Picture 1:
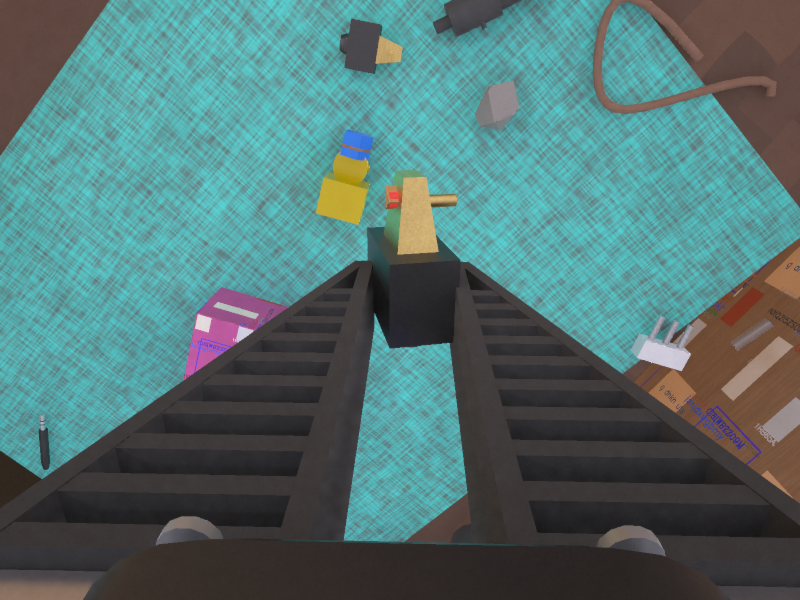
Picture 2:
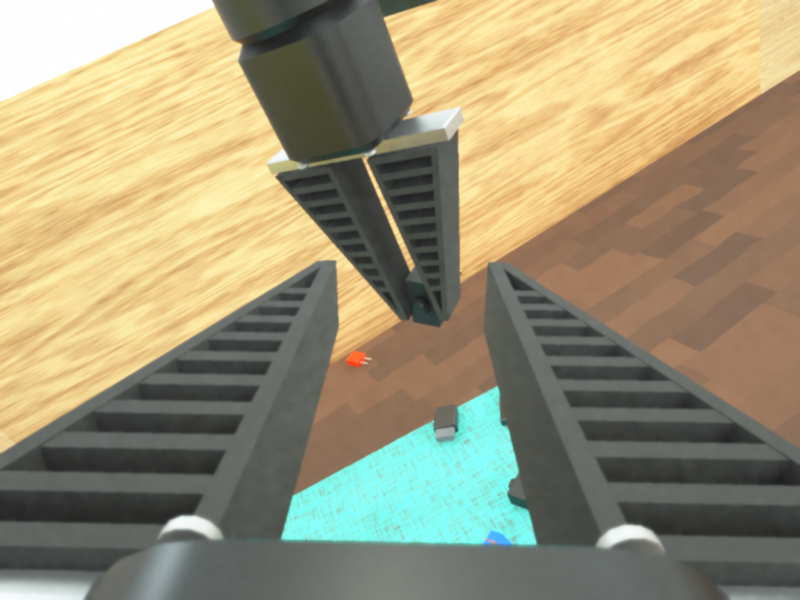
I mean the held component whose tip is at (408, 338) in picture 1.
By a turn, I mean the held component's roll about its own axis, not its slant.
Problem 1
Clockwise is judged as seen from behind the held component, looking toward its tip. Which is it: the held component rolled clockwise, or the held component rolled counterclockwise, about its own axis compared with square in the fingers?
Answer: Counterclockwise

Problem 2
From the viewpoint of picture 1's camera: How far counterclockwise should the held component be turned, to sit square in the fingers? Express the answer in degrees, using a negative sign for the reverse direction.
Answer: -13

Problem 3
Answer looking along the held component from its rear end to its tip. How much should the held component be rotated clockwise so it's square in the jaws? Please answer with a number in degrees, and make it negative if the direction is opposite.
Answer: +13

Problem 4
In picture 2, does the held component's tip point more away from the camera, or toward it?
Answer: Toward
